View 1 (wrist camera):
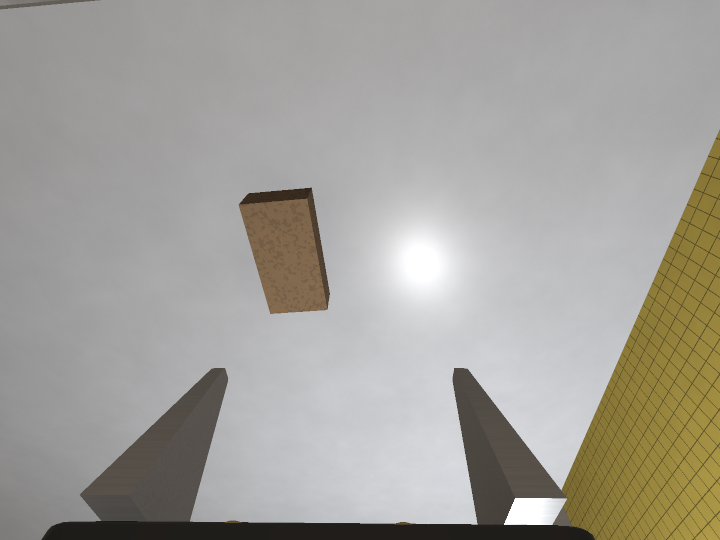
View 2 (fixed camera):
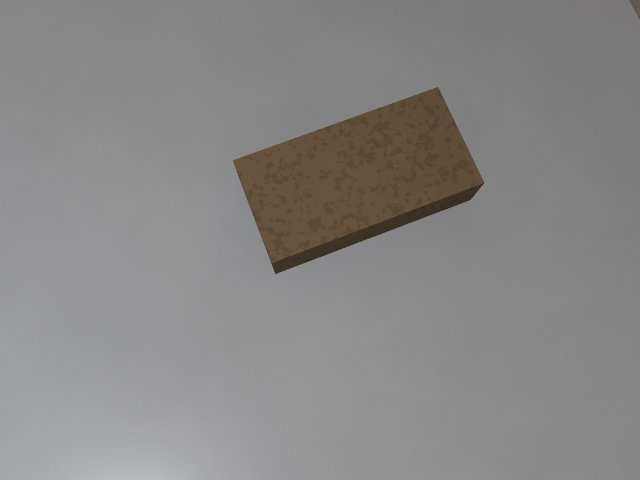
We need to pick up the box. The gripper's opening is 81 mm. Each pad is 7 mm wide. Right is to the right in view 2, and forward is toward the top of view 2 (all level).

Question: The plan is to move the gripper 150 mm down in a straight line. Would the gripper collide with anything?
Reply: Yes
